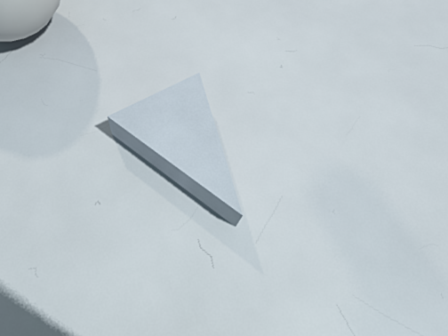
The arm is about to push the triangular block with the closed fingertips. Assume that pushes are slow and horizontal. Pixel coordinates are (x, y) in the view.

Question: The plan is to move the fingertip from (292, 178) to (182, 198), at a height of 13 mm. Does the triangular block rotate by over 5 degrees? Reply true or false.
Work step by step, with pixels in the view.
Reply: In the view, it goes mostly left.
The center of mass is at (180, 138).
The push's line passes below the center of mass.
Pushing left, below the center of mass, turns it clockwise.
Answer: true
